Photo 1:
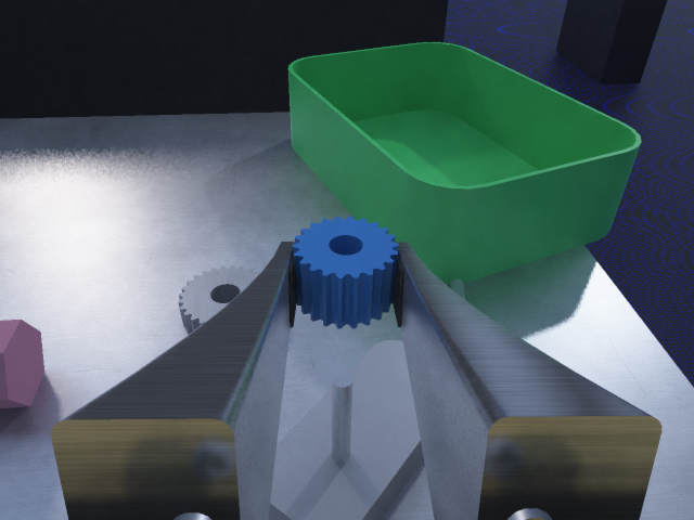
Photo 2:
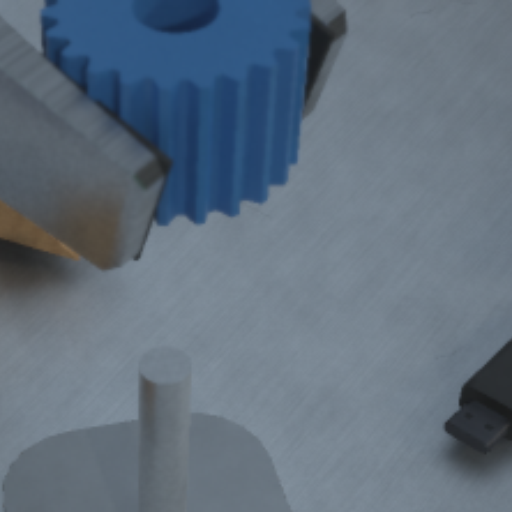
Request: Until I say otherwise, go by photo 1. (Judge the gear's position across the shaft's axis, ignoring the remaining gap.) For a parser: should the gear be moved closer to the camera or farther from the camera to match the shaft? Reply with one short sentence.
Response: It should be moved closer to the camera.
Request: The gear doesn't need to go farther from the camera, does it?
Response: No, it doesn't.
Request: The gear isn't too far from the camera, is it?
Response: Yes, it is.
